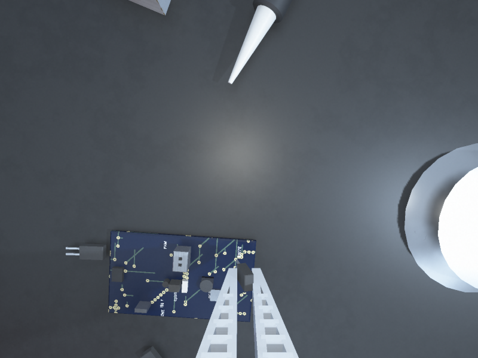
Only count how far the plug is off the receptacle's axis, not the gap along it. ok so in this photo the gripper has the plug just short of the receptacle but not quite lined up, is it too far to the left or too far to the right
too far to the right

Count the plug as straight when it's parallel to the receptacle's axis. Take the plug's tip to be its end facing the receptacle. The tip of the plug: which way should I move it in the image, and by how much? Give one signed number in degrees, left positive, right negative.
-15°

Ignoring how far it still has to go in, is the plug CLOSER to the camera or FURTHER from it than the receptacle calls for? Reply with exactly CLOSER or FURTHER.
CLOSER
